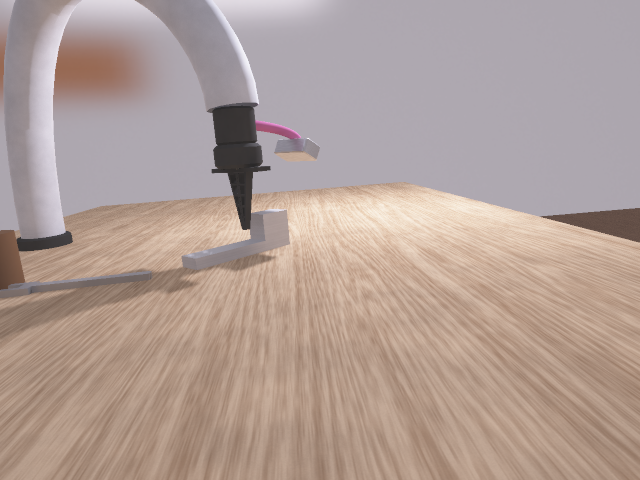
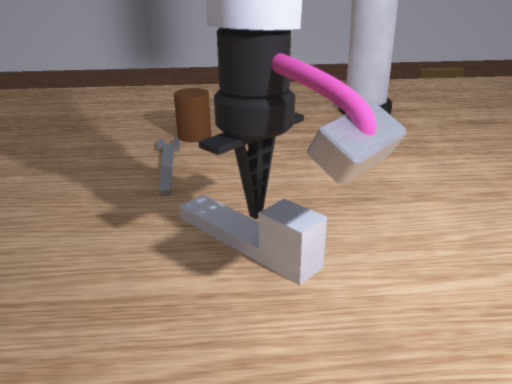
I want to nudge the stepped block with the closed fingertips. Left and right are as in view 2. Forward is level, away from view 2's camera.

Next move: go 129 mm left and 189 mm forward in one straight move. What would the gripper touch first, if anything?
Nothing
